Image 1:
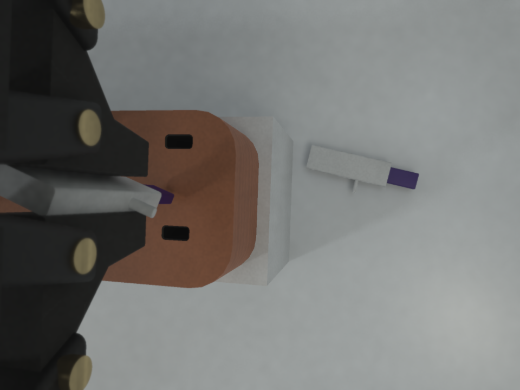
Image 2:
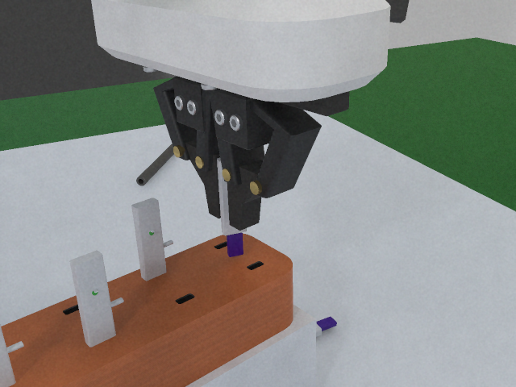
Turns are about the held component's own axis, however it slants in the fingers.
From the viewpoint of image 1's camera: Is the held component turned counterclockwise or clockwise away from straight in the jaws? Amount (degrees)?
clockwise, 20°
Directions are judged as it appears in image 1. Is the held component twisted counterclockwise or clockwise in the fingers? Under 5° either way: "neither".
clockwise
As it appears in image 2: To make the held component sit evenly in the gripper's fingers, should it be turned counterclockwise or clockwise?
counterclockwise
